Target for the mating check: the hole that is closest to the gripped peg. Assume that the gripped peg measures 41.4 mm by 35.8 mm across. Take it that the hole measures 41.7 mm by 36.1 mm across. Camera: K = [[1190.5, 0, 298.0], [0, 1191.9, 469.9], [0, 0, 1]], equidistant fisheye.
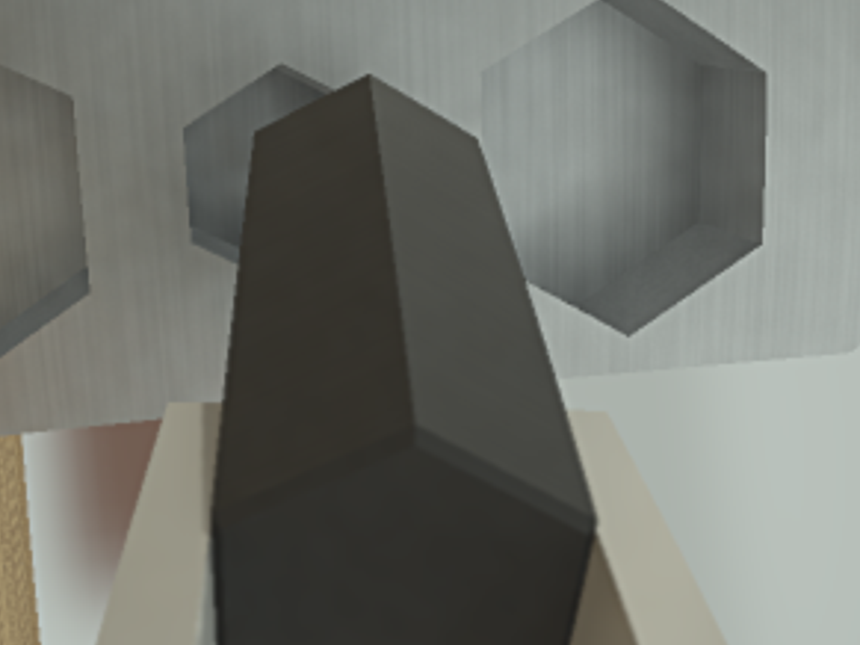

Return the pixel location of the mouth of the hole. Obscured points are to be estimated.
(287,178)
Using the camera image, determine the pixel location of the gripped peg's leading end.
(363,190)
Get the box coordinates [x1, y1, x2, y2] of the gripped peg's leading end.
[261, 85, 468, 286]
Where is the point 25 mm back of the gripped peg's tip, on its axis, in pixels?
(370,258)
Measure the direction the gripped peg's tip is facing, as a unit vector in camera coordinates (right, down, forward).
[0.01, -0.60, 0.80]
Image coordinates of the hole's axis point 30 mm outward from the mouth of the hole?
(318,200)
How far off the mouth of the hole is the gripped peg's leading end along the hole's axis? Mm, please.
Hard to tell when looking along the axis: roughly 8 to 31 mm. A side view would help.
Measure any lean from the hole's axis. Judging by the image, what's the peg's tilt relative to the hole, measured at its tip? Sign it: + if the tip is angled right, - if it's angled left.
10°
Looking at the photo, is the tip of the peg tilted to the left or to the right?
To the right.
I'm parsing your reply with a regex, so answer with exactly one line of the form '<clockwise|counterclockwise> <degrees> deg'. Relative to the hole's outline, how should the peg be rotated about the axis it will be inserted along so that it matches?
counterclockwise 2 deg
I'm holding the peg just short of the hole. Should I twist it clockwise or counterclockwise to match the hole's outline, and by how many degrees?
Counterclockwise, 2 degrees.
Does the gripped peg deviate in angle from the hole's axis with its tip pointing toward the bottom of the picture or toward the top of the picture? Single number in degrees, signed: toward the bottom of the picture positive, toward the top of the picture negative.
-16
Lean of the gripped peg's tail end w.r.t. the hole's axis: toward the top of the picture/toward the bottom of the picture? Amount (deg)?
Down, 16°
